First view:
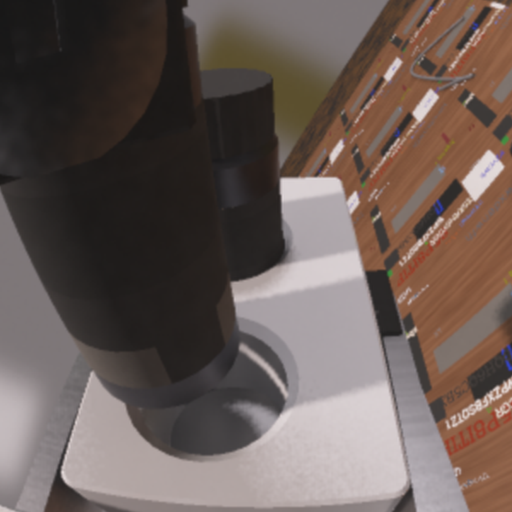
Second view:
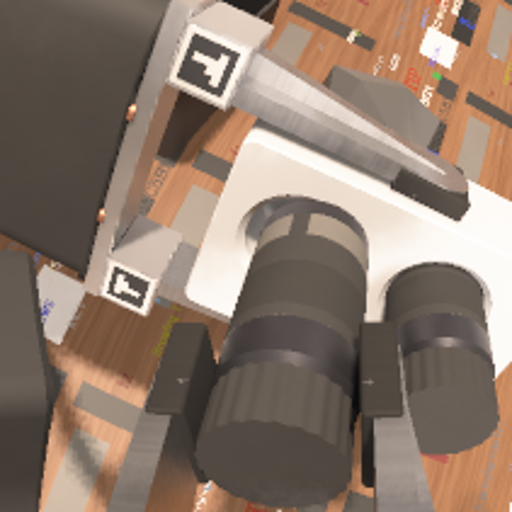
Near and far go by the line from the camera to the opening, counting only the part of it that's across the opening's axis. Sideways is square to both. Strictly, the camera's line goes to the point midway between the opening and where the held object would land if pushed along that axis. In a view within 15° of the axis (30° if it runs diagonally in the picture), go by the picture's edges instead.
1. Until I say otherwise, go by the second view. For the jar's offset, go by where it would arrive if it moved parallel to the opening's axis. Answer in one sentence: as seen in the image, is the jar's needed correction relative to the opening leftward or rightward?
Its needed correction is leftward.
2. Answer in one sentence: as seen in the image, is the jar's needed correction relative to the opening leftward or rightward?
Its needed correction is leftward.
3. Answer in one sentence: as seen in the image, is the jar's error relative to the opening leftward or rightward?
Its error is rightward.
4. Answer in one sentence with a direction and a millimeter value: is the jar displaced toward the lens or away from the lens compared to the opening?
It is displaced 6 mm toward the lens.
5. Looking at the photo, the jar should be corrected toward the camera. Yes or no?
No
